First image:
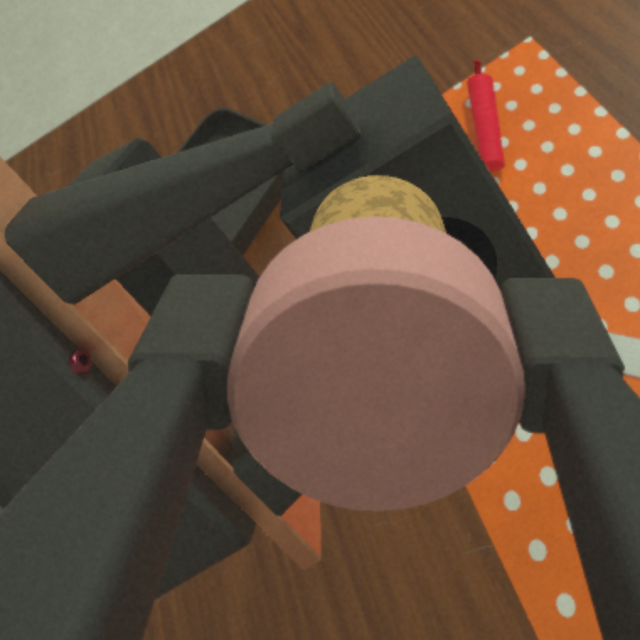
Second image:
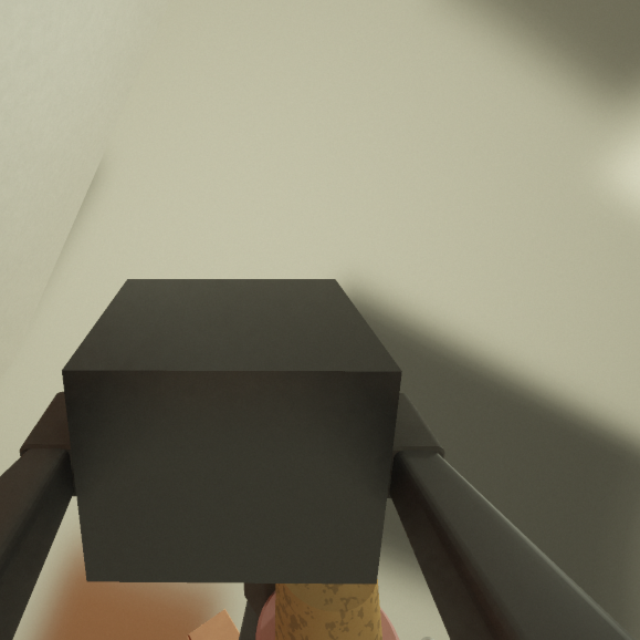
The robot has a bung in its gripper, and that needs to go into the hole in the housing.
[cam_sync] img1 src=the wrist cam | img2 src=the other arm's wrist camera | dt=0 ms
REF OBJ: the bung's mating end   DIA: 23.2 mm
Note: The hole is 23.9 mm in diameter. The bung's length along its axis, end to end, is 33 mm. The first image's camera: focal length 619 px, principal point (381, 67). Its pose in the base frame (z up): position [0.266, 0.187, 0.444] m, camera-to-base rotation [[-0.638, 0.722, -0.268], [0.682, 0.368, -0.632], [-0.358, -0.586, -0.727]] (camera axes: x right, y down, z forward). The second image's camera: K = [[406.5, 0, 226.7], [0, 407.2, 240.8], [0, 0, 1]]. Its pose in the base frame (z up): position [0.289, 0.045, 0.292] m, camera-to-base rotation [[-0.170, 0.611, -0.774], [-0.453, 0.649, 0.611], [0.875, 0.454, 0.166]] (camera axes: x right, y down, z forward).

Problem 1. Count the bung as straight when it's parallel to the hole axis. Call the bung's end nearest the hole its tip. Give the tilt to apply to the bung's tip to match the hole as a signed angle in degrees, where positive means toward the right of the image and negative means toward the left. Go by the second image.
+4°
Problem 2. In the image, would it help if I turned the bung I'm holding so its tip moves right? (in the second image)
Yes
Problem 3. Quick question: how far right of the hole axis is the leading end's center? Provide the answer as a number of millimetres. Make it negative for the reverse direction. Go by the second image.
23
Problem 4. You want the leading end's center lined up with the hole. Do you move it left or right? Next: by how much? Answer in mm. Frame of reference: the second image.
left, 23 mm
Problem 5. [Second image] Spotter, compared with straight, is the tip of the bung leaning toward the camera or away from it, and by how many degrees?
Away from the camera, 5°
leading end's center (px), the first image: (377, 235)
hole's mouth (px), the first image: (437, 271)
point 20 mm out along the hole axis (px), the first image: (461, 344)
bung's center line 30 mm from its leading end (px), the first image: (376, 382)
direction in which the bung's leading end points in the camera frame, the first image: [0.00, -0.29, 0.96]
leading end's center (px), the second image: (325, 560)
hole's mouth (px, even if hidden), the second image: (217, 492)
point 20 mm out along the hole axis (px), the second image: (218, 564)
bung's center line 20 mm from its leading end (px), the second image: (327, 636)
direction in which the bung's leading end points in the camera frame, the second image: [-0.06, -0.98, -0.16]
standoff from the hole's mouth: 17 mm
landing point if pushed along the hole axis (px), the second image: (330, 498)
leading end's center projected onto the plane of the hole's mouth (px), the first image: (368, 186)
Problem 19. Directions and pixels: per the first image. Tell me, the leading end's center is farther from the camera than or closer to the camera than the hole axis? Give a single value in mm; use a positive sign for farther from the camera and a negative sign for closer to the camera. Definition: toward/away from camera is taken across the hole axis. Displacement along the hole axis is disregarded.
-22
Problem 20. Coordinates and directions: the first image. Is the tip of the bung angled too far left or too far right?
Too far right
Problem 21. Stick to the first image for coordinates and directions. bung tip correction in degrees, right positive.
-6
